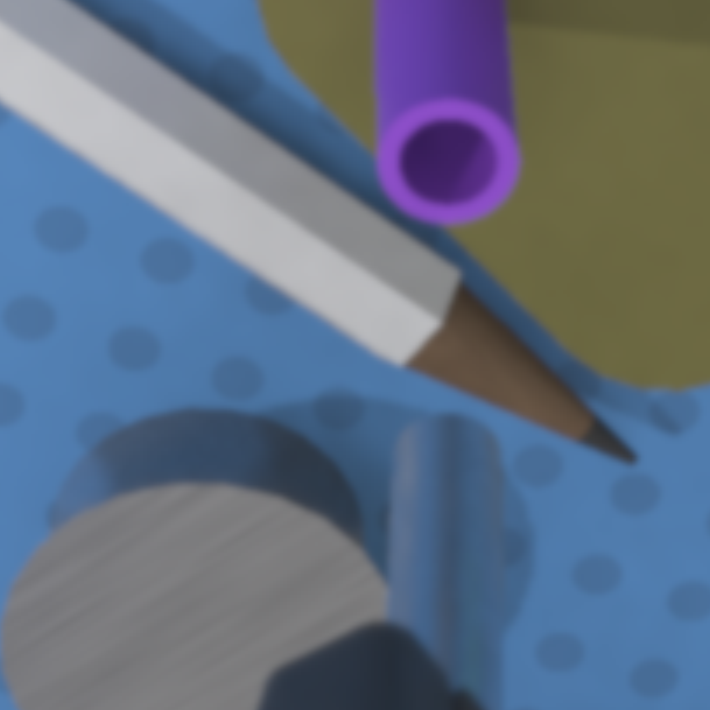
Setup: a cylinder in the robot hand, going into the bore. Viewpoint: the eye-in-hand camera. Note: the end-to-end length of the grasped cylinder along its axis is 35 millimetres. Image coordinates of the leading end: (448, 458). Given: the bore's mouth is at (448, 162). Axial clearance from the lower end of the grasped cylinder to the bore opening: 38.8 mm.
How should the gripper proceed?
Tilt the cylinder's tail end 2 deg to the right, pivoting on its leading end. Move the cylinder 1 mm to the right and 2 mm away from the viewer. Then slide it straight in.
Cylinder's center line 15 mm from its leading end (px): (444, 617)
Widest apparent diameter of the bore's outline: 100 px
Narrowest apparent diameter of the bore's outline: 87 px
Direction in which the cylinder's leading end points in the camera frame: [-0.02, -0.52, 0.85]
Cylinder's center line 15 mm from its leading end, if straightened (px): (454, 617)
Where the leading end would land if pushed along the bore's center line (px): (434, 131)
